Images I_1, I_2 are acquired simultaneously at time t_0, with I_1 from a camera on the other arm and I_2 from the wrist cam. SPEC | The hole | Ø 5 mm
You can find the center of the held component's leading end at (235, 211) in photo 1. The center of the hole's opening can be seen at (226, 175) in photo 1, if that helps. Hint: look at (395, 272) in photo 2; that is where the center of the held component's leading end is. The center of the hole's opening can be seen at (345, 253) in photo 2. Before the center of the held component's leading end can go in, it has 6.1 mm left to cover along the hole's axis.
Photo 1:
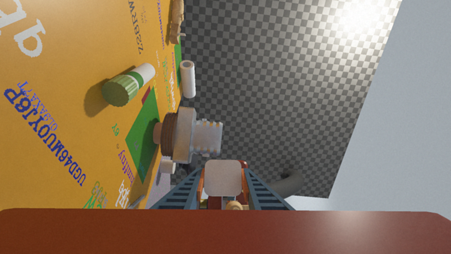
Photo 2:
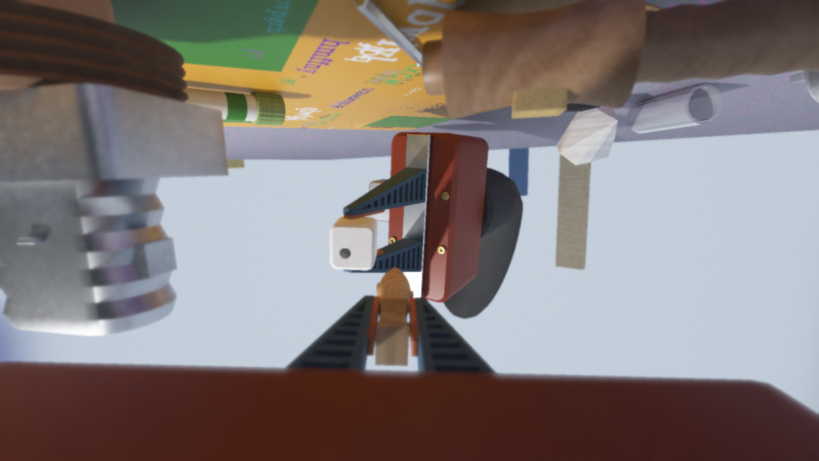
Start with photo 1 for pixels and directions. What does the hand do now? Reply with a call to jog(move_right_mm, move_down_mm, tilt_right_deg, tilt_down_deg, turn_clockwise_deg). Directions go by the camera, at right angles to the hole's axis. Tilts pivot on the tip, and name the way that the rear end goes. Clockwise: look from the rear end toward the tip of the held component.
jog(-6.0, -22.5, 0, 0, 0)
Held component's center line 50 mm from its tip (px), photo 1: (232, 208)
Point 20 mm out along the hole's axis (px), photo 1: (226, 178)
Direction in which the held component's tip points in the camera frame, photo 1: [0.01, -0.34, -0.94]
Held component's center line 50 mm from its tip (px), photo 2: (392, 329)
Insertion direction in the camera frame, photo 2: [-0.02, -0.22, 0.97]
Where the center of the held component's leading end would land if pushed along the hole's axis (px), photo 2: (395, 268)
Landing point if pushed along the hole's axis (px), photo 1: (236, 212)
